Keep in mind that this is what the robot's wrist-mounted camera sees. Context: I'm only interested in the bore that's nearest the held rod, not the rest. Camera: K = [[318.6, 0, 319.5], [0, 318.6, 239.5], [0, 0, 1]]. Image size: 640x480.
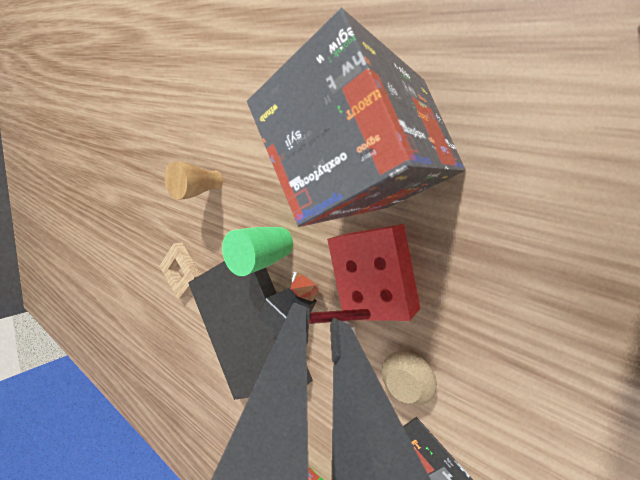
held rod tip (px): [368, 313]
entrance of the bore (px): [385, 295]
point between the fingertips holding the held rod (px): [319, 316]
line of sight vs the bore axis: 29.3 degrees
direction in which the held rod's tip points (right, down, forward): [0.92, 0.03, 0.39]
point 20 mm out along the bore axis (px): [370, 308]
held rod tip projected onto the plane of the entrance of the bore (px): [382, 302]

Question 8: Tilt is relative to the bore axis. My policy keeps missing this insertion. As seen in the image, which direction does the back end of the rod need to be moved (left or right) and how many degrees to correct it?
Right, 34.0 degrees

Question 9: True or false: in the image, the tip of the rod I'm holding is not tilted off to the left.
True

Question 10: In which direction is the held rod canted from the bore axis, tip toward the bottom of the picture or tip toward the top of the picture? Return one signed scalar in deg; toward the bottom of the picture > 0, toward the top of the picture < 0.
+6.0

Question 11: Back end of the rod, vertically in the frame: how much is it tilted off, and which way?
6.0°, up

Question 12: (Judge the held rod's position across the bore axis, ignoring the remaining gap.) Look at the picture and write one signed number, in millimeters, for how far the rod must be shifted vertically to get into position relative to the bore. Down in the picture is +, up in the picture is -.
-4.4 mm

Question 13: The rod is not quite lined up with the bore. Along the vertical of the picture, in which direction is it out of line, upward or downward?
Downward

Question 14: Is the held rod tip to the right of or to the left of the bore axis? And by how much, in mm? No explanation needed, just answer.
1.9 mm left

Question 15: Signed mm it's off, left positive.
1.9 mm
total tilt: 34.7 degrees
